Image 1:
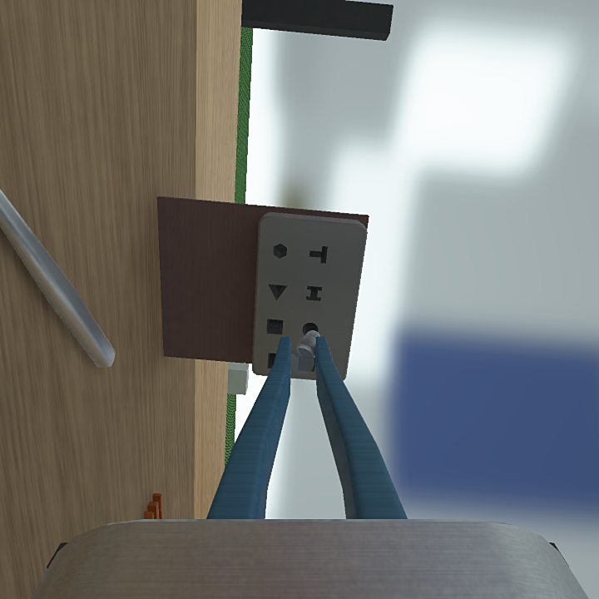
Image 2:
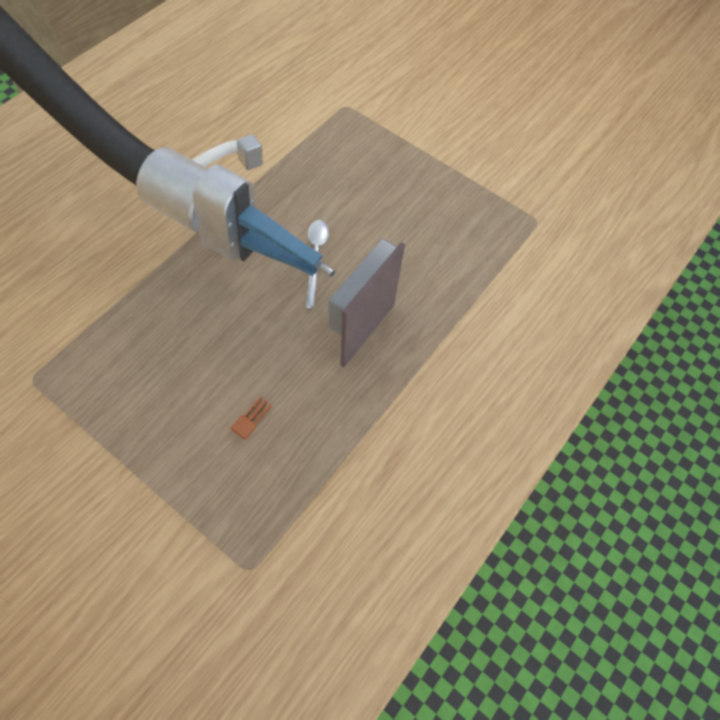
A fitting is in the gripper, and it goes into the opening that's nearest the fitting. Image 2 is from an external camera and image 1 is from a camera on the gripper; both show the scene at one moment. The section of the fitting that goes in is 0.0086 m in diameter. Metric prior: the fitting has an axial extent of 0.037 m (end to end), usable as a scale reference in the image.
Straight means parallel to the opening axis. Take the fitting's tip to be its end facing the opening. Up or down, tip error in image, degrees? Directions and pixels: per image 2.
Down 2.8°
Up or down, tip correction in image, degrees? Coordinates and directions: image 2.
Up 2.8°
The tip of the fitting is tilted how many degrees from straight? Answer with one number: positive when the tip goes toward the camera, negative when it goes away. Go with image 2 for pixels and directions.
+12.9°
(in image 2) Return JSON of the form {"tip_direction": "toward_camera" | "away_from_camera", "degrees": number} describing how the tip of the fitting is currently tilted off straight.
{"tip_direction": "toward_camera", "degrees": 12.9}
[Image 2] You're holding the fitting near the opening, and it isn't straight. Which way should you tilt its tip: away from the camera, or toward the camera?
away
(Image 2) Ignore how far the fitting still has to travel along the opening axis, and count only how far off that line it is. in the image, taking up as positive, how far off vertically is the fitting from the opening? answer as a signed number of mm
+6.3 mm
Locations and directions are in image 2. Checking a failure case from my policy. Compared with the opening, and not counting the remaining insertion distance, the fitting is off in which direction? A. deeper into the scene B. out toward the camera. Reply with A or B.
A
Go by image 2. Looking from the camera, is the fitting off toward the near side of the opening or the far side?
Far side
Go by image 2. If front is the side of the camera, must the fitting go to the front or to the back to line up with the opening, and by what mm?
To the front, 2.7 mm.
